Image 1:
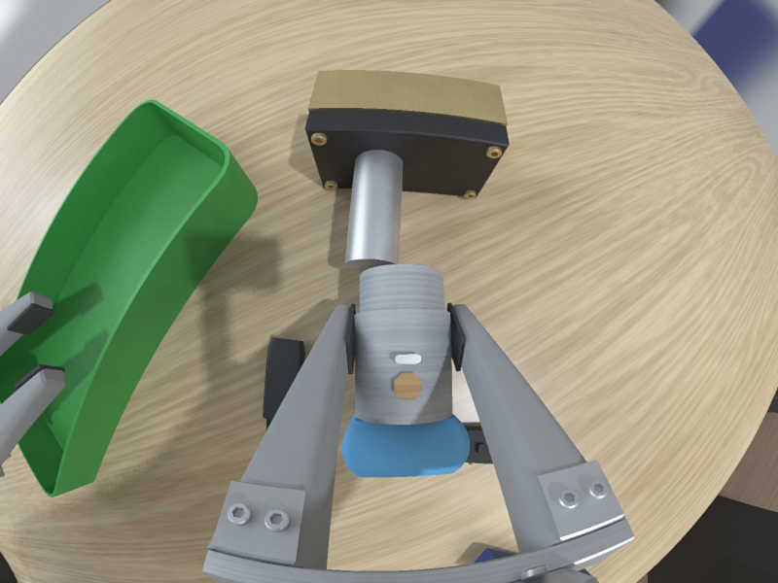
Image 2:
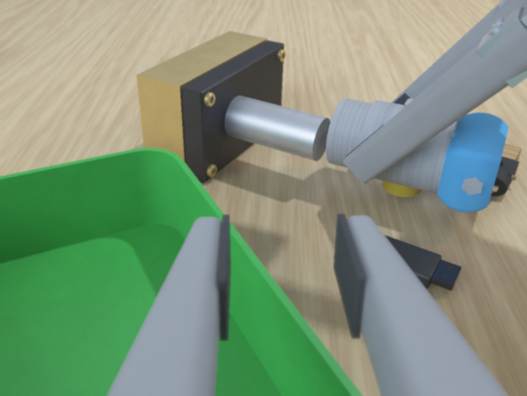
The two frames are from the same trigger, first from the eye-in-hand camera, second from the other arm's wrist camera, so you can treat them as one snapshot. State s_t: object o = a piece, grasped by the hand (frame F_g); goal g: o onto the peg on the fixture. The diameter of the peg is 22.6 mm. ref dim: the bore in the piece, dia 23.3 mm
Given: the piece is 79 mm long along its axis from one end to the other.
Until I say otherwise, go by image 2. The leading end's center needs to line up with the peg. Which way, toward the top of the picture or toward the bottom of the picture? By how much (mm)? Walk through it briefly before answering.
Leading end at (337, 131), peg at (321, 139)
Gap along the axis ≈ 3.1 mm
Pushed straight on, it lands at (331, 129)
Its miss has a component of 12.3 px toward the top of the picture
Scale that way ≈ 1.96 px/mm
Offset = 12.3 / 1.96 = 6.3 mm
=> 6.3 mm down

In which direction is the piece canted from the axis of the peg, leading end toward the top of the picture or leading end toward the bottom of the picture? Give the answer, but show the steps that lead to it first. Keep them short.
Leading end at (337, 131)
50 mm back along its center line: (434, 152)
If it were straight, that would be at (433, 156)
The difference has a component of 4.3 px toward the top of the picture
At about 2.09 px/mm, that's 4.3 / 2.09 = 2.1 mm
Its rear end leans asin(2.1 / 50) = 2° that way, so its leading end points toward the bottom of the picture
=> down

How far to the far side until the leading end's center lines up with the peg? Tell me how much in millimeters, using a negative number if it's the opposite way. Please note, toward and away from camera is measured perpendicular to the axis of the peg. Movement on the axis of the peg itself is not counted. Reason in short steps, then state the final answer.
Image 2: leading end at (337, 131), peg at (321, 139)
Image 1: leading end at (401, 275), peg at (371, 266)
Let g be the gap along the axis, d the offset away from image 2's camera, and s the offset downward in image 2
s ≈ -6.3 mm
In image 2 it looks 6.5 mm out along the axis: 0.94 g + 0.33 d = 6.5
In image 1 it looks 12.6 mm across the axis (right is positive): 0.89 d - 0.45 s = 12.6
Solving: g = 3.1 mm, d = 11.0 mm
=> -11.0

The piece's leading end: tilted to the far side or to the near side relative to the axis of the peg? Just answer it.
near side
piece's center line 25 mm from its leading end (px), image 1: (402, 335)
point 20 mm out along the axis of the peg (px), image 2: (359, 149)
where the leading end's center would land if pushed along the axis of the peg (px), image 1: (401, 268)

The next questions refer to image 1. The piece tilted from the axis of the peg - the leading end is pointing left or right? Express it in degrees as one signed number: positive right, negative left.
-4

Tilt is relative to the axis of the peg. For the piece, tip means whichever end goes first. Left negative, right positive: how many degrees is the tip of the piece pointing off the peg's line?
-4°
